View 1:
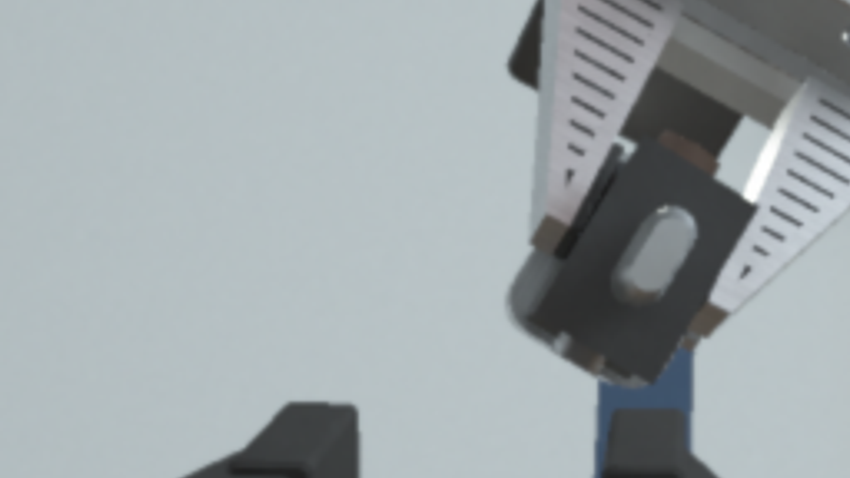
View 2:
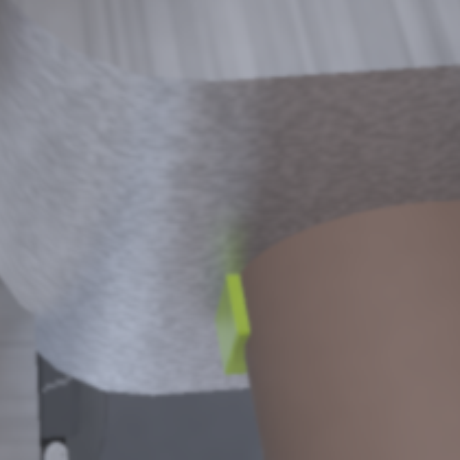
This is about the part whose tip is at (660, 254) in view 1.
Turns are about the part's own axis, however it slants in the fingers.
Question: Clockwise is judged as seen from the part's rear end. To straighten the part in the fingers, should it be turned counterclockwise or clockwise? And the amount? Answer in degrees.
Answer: Clockwise, 3.1°
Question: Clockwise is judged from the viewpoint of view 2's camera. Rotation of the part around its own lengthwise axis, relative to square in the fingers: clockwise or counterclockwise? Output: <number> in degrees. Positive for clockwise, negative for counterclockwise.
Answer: -3.1
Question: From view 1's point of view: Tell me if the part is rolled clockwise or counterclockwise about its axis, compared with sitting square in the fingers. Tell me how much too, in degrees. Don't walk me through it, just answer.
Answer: Clockwise, 3.1°
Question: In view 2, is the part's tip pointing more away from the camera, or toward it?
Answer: Away
